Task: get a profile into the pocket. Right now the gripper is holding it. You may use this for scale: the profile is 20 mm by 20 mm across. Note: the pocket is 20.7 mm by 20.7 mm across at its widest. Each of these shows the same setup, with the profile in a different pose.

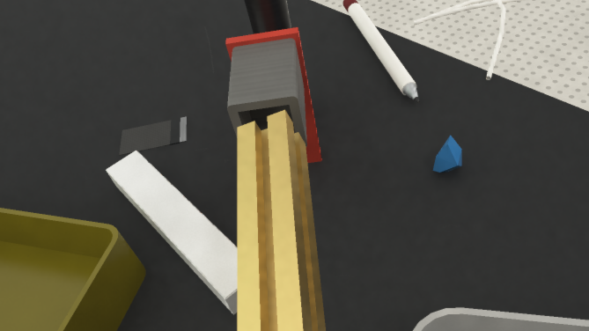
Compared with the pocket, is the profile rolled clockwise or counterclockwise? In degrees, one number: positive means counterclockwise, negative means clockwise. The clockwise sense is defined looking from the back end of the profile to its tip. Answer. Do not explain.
13.5

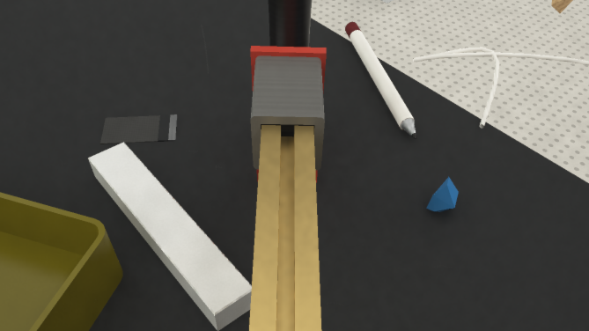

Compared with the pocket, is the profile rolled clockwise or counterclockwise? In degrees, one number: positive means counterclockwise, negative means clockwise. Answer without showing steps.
0.0

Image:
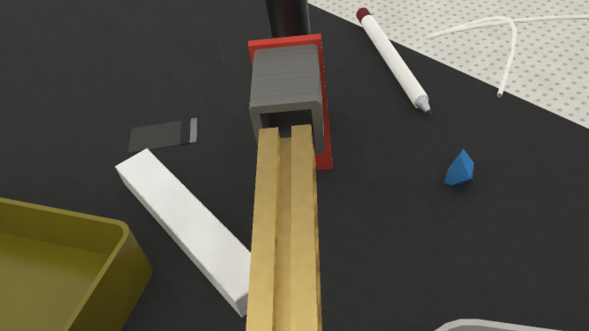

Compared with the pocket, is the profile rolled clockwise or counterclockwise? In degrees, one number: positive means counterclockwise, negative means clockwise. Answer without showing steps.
0.0

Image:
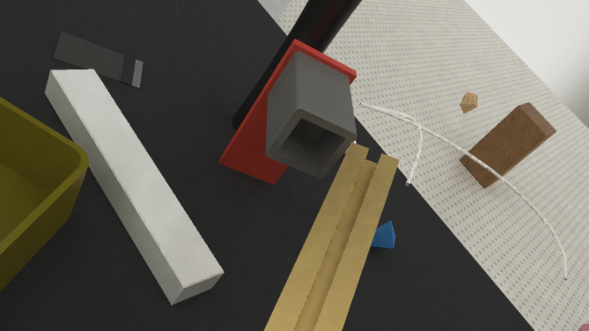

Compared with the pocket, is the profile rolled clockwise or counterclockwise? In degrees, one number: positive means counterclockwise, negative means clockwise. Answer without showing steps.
19.8

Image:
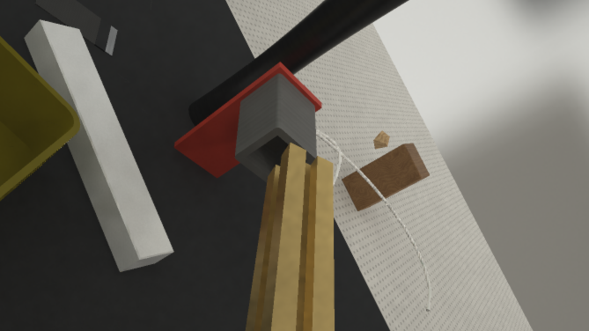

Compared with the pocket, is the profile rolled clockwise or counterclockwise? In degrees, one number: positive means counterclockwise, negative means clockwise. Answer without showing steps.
20.8

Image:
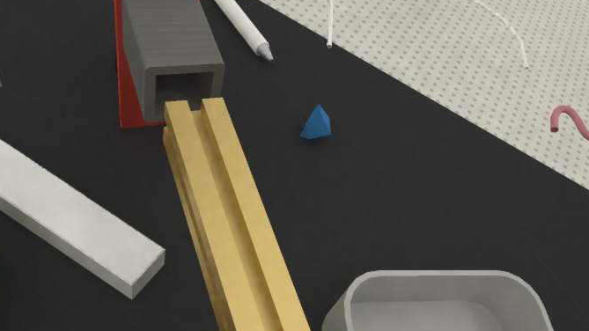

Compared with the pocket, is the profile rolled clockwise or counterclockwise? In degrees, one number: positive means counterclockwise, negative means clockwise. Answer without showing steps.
0.0

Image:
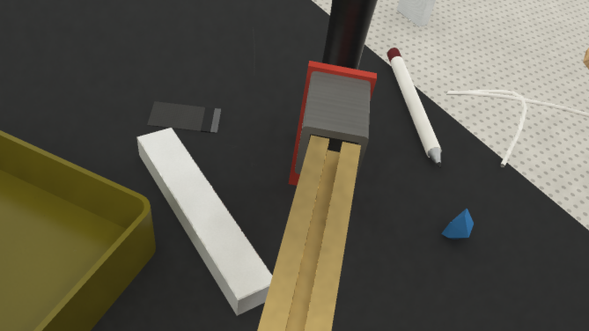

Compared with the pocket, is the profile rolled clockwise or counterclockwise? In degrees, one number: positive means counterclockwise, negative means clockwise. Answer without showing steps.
1.6
